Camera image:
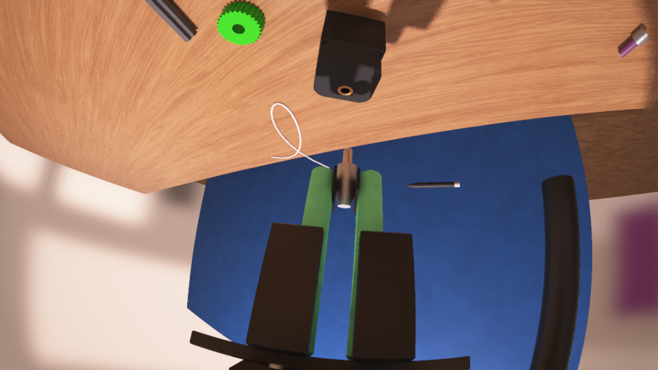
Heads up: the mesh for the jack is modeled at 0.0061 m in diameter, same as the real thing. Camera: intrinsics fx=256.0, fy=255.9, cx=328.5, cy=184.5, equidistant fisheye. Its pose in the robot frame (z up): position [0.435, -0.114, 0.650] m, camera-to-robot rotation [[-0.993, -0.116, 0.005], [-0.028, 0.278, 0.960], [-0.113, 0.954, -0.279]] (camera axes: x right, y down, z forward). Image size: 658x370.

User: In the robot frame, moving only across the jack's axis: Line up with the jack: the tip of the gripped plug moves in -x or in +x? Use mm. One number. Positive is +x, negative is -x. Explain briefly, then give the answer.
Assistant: Move right ≈ -5.4 mm, along [-1.00, -0.04, 0.00]
Move away from the camera ≈ -5.0 mm, along [-0.04, 1.00, 0.00]
x: -5.4 × -1.0 + -5.0 × -0.04 = 5.6 mm
So: 5.6
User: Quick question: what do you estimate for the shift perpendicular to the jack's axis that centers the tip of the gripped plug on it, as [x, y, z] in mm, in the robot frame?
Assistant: [5.6, -4.8, 0.0]
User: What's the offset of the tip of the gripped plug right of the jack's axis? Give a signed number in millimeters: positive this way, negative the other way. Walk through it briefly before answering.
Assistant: Tip at [348, 149], jack at [345, 90]
Gap along the axis ≈ 38.8 mm
Pushed straight in, it lands at [353, 96]
Its miss has a component of 8.3 px right
Scale that way ≈ 1.55 px/mm
Offset = 8.3 / 1.55 = 5.4 mm
So: 5.4
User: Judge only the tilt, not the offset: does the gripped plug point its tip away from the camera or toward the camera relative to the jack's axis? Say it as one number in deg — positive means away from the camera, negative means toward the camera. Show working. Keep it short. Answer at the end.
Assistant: If it were straight, the gripped plug would be seen about 65° from end-on
It's seen about 62° from end-on
Its rear end leans 65 - 62 = 3° toward the camera, so its tip points away from the camera
So: 3
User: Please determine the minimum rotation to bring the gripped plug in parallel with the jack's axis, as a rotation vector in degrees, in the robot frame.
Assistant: [-3, 1, 0]
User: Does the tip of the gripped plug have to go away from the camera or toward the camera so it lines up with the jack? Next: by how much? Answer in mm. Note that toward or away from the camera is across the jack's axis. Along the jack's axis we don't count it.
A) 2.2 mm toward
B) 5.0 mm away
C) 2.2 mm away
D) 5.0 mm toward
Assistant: D
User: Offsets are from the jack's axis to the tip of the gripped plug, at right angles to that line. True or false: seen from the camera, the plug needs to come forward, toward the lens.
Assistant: True
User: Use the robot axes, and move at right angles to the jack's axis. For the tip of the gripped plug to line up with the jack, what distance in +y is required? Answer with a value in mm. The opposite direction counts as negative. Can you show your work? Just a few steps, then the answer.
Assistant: Move right ≈ -5.4 mm, along [-1.00, -0.04, 0.00]
Move away from the camera ≈ -5.0 mm, along [-0.04, 1.00, 0.00]
y: -5.4 × -0.04 + -5.0 × 1.0 = -4.8 mm
So: -4.8
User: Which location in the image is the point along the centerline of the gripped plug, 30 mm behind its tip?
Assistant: [344, 198]
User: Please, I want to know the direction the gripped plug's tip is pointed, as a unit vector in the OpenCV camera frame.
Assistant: [0.09, -0.94, 0.33]
